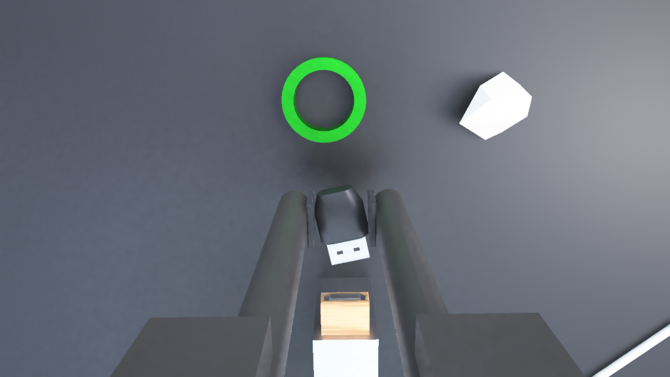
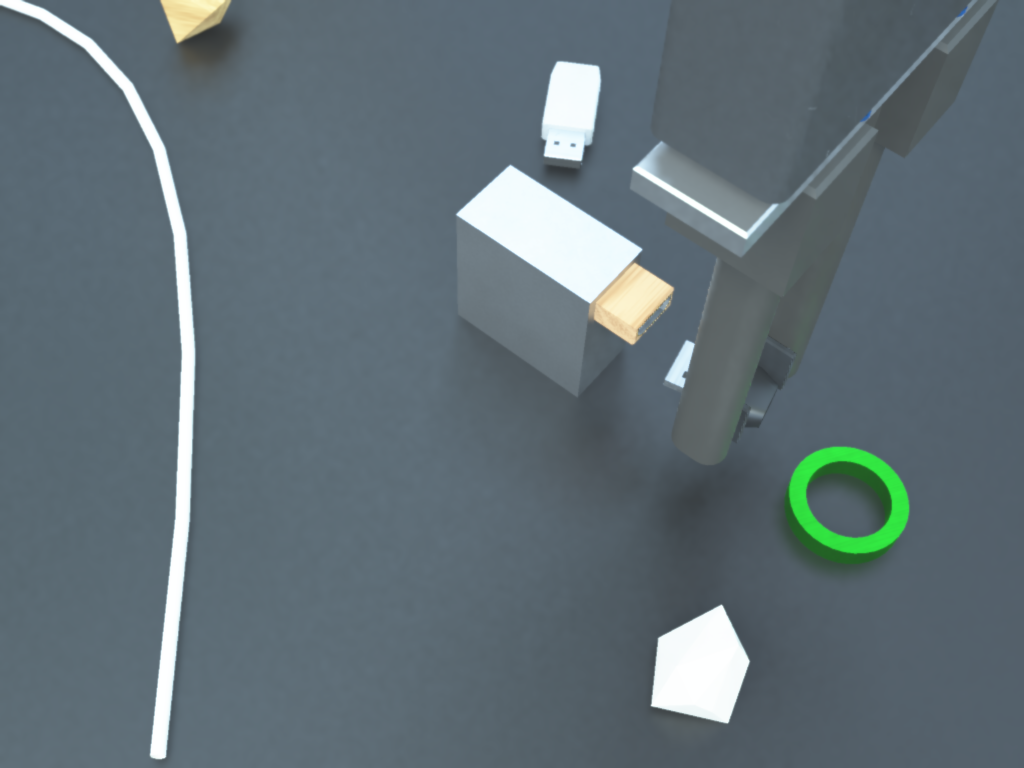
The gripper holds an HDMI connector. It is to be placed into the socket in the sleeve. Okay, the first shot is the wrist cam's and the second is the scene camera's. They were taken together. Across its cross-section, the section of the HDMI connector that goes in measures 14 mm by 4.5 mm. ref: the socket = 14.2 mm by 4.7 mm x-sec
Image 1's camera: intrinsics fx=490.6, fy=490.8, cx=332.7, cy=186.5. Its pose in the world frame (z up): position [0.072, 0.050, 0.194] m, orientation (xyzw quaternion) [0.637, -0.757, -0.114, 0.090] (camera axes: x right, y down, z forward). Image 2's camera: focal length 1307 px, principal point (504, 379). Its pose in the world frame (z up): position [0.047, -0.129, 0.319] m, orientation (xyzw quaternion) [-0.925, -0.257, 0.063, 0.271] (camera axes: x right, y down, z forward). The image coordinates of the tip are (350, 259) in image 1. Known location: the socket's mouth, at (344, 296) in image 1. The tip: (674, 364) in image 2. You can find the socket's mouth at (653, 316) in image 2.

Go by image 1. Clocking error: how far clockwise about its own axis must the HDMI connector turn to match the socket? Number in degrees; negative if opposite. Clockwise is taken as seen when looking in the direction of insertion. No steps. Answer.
0
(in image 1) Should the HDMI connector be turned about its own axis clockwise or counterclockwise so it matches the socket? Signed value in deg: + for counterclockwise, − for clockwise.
0
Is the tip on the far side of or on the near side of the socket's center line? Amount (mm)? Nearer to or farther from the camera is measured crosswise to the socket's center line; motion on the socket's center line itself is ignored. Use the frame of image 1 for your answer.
Far side, 10.0 mm
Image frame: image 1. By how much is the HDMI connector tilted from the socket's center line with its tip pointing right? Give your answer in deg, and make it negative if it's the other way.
12
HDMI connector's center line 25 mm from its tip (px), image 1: (335, 195)
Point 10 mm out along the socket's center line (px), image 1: (344, 271)
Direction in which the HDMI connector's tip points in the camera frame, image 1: [0.22, 0.94, 0.27]
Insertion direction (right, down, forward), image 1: [0.02, 0.96, 0.29]
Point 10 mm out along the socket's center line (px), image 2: (685, 337)
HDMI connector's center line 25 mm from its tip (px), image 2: (761, 403)
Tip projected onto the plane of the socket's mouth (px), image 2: (644, 344)
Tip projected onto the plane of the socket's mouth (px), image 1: (350, 283)
